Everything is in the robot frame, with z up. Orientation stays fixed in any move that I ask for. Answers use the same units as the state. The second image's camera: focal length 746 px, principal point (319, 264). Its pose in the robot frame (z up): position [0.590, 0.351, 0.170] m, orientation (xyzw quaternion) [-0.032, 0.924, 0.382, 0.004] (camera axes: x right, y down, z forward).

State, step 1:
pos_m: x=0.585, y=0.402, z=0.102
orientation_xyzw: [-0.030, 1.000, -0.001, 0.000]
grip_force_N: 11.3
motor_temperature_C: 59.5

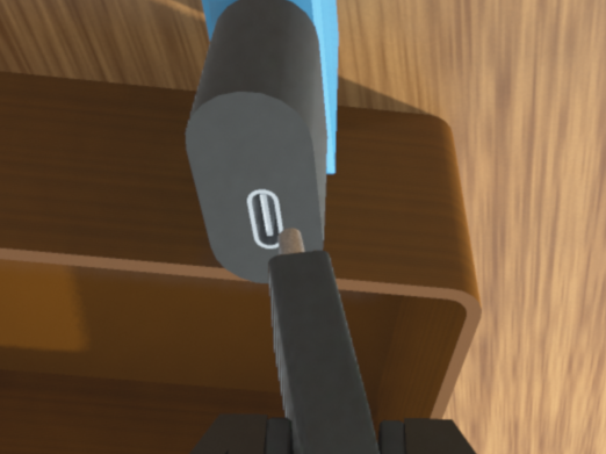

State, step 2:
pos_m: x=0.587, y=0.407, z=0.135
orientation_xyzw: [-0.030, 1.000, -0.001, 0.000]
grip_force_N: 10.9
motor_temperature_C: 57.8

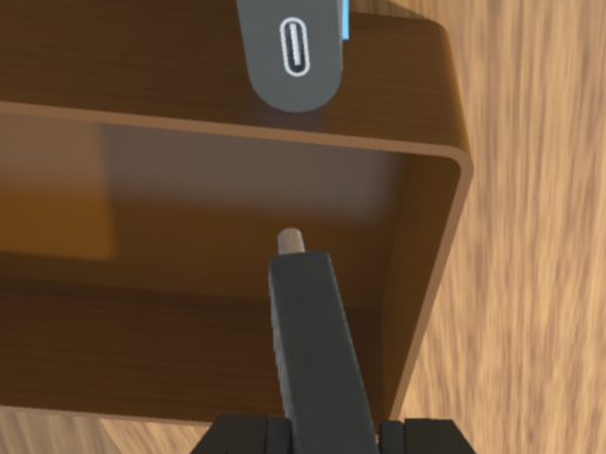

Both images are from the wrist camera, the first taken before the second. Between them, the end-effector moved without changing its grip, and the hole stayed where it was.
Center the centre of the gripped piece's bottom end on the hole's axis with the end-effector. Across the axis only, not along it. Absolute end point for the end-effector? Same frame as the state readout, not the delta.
x=0.589, y=0.405, z=0.135
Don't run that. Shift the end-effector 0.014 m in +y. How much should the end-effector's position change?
x=0.000, y=0.014, z=0.000
